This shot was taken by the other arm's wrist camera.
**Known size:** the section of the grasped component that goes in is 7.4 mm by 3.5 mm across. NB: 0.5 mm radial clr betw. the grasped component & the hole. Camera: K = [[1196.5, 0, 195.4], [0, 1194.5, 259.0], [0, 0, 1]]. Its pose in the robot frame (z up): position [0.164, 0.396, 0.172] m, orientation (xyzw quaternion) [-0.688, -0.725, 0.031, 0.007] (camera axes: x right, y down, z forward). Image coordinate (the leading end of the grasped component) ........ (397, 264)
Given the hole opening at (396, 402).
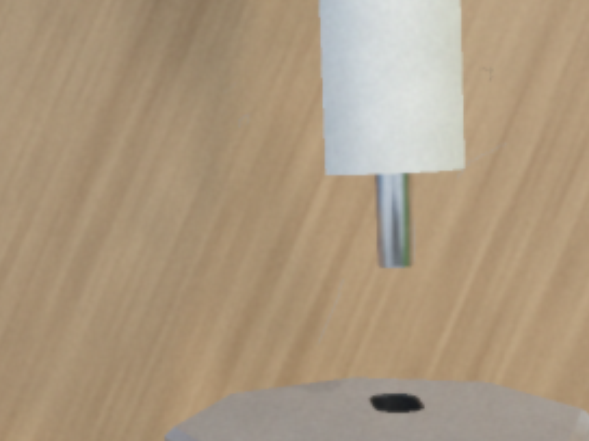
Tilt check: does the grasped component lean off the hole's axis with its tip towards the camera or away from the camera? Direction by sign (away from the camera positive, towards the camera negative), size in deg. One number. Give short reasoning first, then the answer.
If it were straight, the grasped component would be seen about 84° from end-on
It's seen about 84° from end-on
Its back end leans 84 - 84 = 0°
Answer: 0
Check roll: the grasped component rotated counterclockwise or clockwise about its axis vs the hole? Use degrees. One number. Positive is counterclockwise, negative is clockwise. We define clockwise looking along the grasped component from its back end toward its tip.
-14
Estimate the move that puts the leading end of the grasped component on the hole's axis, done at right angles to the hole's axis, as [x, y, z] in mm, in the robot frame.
[0.3, -0.7, 1.3]
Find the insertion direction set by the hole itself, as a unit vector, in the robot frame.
[0.98, 0.09, -0.16]
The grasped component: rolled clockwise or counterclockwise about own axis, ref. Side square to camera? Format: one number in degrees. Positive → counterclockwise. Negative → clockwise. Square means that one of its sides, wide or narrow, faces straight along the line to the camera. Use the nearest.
-5
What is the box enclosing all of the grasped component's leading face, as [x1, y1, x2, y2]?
[377, 260, 416, 268]
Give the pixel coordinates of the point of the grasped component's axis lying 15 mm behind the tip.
(392, 114)
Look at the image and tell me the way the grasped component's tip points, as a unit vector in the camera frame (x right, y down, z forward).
[0.05, 0.99, 0.10]
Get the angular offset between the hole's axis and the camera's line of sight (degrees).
77
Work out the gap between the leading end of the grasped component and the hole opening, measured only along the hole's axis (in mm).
13.9
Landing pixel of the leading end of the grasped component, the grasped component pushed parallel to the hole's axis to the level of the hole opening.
(401, 399)
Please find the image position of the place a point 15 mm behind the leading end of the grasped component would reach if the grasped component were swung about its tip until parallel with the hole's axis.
(392, 114)
